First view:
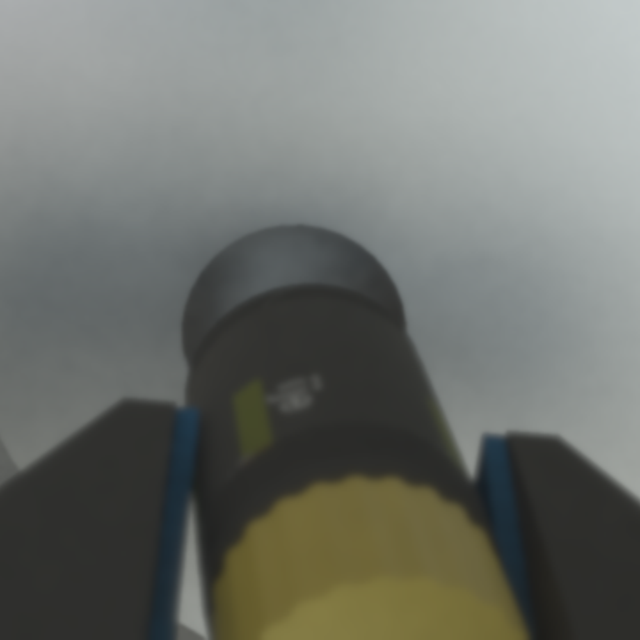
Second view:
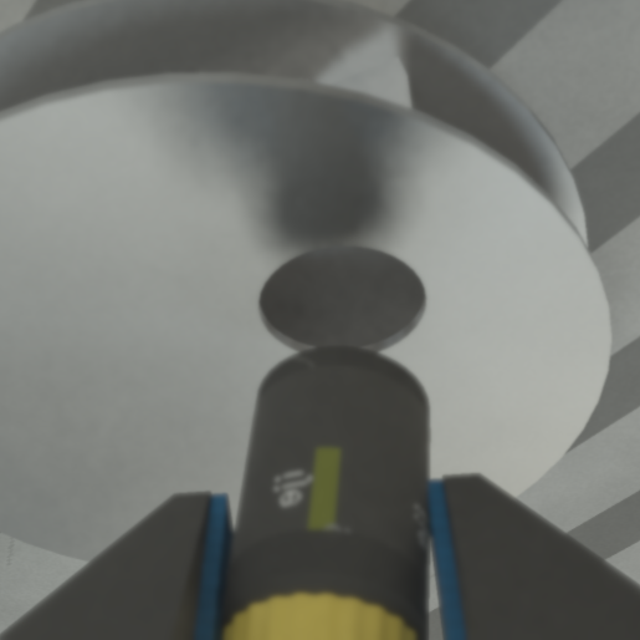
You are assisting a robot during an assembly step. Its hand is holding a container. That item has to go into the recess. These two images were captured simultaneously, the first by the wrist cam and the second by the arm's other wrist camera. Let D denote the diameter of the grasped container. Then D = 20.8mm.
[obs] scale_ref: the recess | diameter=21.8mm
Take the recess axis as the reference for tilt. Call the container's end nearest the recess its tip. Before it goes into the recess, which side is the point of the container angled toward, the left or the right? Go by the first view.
It's angled toward the left.

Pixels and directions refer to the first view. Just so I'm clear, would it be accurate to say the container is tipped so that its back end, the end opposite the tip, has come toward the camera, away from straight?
No
